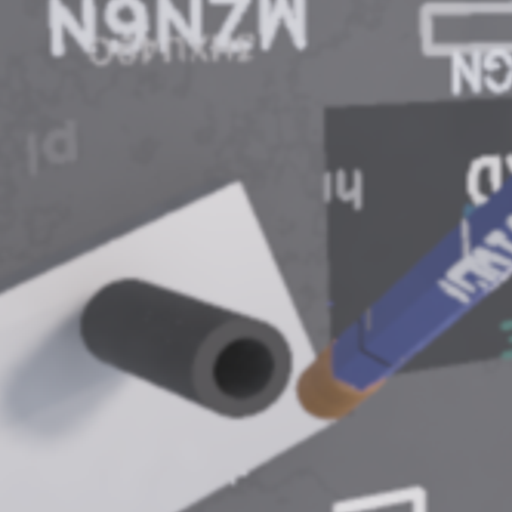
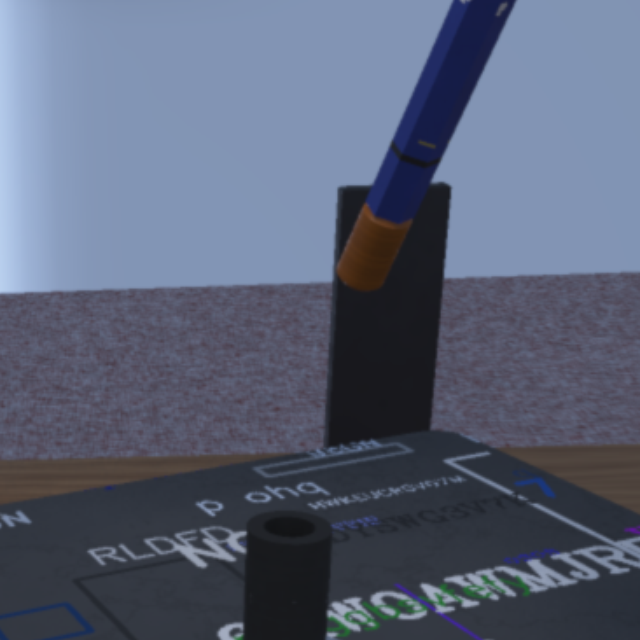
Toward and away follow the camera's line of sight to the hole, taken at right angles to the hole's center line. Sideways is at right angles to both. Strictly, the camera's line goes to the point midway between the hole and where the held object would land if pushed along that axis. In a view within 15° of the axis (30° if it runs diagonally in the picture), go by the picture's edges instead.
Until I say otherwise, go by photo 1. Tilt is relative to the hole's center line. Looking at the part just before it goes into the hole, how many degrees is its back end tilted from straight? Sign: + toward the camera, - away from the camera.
+16°
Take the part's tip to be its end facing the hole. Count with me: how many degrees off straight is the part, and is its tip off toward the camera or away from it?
16 degrees, away from the camera.
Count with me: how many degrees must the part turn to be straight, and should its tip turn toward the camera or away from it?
16 degrees, toward the camera.
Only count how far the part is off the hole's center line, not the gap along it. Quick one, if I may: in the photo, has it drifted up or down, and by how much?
Up, 1 mm
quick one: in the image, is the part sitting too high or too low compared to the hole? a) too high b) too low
a
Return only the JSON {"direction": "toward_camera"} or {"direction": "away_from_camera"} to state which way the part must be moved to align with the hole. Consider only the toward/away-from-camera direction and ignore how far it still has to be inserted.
{"direction": "away_from_camera"}
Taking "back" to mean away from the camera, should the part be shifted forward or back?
back
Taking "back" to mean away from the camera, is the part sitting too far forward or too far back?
too far forward
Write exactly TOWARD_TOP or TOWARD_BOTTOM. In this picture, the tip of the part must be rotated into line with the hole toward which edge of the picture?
TOWARD_TOP
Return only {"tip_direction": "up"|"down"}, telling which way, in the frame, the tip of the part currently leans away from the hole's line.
{"tip_direction": "down"}
